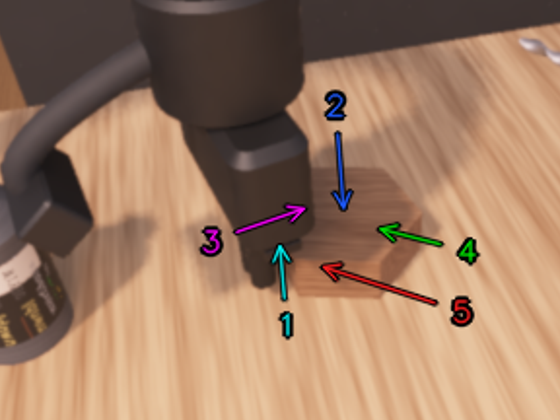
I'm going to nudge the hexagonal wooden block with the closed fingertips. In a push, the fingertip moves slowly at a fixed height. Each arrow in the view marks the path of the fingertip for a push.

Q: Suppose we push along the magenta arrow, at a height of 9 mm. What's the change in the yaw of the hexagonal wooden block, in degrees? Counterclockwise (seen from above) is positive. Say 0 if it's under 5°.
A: -24
